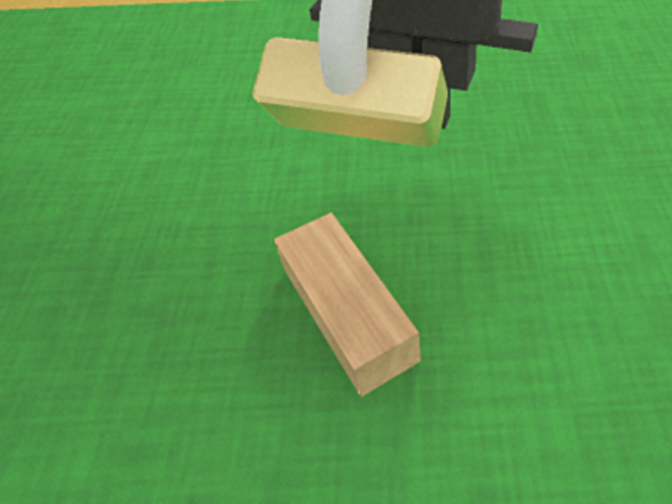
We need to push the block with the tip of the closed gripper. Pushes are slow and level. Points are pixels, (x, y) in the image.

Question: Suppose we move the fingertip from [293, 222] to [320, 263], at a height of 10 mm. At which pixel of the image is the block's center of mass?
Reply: [345, 298]

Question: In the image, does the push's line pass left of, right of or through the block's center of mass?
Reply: Through it

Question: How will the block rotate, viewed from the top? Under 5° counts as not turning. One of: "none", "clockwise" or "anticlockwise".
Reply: none
